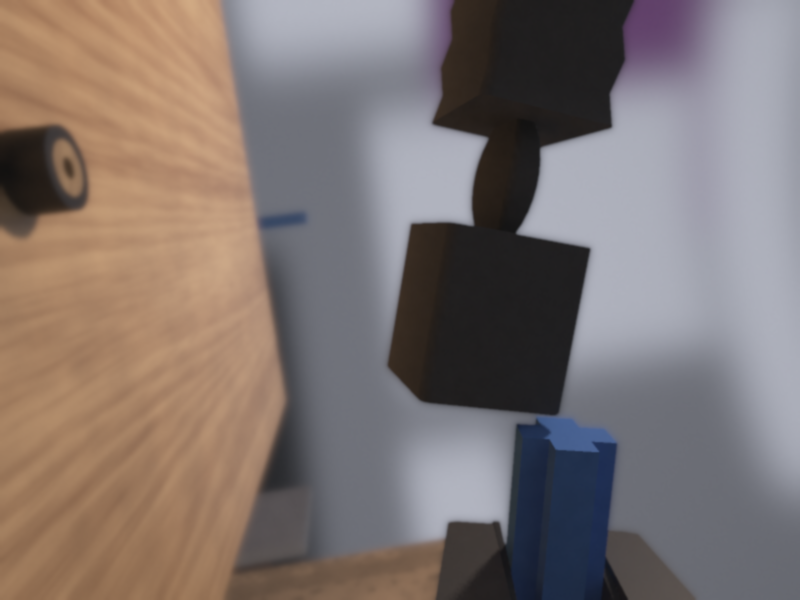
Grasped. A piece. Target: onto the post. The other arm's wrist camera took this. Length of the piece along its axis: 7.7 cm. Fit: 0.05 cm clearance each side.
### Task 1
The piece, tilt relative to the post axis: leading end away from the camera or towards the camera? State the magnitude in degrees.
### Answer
5 degrees towards
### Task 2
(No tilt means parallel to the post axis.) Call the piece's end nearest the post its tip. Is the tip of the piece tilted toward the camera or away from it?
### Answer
toward
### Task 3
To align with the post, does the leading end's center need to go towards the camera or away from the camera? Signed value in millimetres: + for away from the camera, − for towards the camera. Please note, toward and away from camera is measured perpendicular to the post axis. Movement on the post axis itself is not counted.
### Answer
-6
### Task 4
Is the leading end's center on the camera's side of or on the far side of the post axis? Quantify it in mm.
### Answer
6 mm to the far side
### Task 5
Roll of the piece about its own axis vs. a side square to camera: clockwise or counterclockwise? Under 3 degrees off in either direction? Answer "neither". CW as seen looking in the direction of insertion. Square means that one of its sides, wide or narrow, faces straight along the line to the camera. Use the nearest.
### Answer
Counterclockwise
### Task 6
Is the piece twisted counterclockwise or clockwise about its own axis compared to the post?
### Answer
Counterclockwise
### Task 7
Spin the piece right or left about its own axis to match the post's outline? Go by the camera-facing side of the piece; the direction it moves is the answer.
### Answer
Left
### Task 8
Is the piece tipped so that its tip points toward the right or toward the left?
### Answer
Its tip points toward the left.
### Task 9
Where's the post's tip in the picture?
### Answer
(565, 432)
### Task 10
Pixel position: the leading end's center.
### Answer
(466, 389)
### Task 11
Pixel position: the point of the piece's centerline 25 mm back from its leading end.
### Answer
(496, 221)
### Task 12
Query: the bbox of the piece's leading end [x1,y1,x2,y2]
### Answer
[384, 366, 563, 417]
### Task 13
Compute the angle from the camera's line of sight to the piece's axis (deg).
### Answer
78
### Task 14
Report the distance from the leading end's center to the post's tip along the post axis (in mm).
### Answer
3
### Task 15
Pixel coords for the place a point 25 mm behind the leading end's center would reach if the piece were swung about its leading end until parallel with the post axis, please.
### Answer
(478, 218)
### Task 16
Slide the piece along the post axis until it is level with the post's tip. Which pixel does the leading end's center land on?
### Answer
(465, 406)
